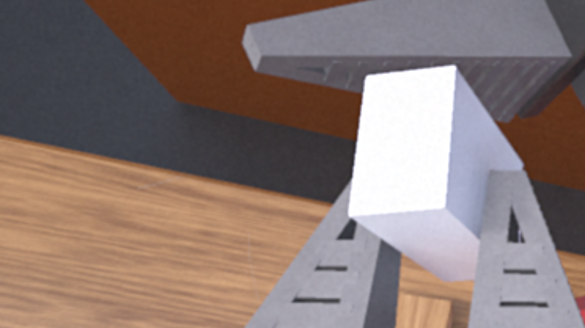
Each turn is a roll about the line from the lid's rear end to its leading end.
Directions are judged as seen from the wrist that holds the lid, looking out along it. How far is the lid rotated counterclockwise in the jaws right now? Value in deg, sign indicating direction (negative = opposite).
8
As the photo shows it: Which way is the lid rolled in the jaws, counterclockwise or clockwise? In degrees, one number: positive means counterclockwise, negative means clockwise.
8
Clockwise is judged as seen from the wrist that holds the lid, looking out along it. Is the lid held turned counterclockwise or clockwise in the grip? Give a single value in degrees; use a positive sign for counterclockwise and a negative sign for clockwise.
8
